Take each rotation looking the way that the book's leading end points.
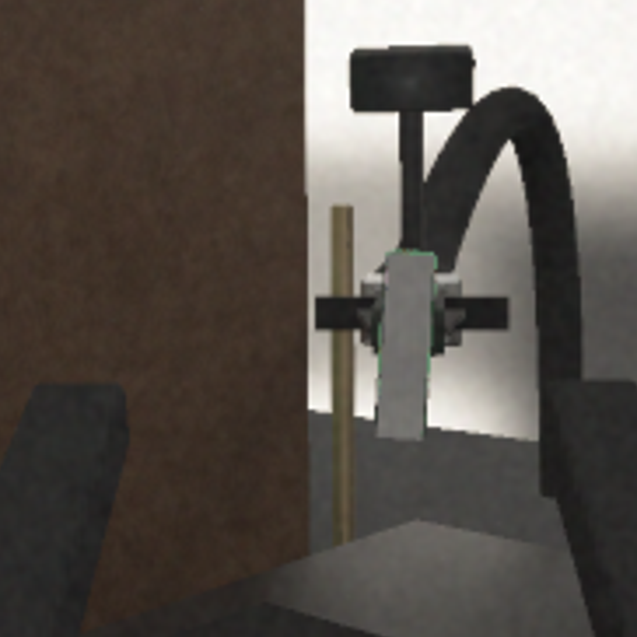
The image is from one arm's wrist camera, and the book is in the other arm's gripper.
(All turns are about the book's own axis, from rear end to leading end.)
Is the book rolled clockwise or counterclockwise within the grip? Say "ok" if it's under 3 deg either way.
Counterclockwise
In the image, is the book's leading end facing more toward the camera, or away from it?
Toward
